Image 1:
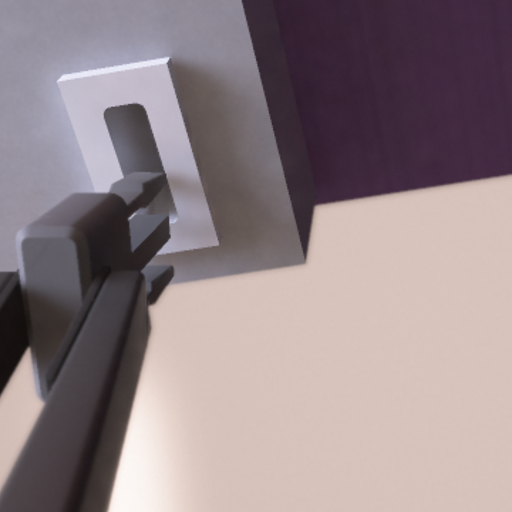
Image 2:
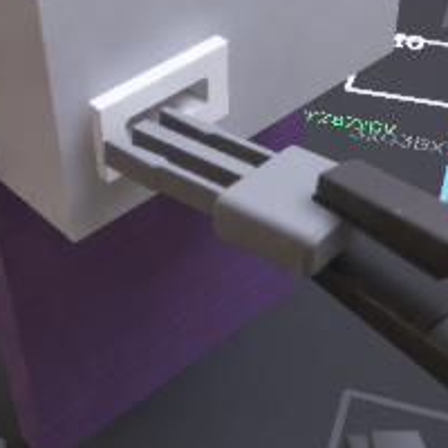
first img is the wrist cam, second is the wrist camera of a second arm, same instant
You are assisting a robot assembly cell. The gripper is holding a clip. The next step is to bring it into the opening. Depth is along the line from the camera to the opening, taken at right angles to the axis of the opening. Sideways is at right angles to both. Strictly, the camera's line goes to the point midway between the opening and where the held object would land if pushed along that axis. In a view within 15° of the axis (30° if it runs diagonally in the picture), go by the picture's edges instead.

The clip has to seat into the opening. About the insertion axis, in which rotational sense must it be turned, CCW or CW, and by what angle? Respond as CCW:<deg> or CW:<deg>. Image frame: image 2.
CCW:10
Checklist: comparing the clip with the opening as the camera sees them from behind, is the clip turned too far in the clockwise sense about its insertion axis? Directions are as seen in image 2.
Yes
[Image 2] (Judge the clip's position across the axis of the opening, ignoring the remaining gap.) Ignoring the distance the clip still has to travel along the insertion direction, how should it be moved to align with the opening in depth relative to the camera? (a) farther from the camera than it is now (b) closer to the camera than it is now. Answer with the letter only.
a
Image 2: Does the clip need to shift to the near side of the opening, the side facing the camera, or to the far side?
far
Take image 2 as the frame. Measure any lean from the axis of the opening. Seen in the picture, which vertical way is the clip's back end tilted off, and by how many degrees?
Up, 9°
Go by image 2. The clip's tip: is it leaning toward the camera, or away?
toward
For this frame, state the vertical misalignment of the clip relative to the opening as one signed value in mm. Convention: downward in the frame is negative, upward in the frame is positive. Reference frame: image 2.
-6.3 mm
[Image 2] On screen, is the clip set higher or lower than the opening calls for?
lower
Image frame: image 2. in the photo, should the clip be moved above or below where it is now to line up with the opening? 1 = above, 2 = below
1
